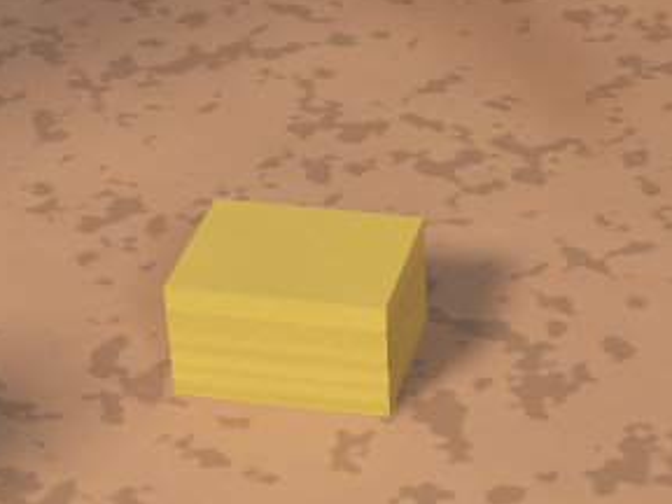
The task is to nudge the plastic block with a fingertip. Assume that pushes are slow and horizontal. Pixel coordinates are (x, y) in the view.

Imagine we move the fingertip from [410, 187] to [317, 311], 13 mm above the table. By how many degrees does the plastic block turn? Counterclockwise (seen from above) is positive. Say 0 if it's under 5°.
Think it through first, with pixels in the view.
In the view, it goes mostly down.
The center of mass is at [300, 304].
The push's line passes right of the center of mass.
Pushing down, right of the center of mass, turns it clockwise.
Answer: -32
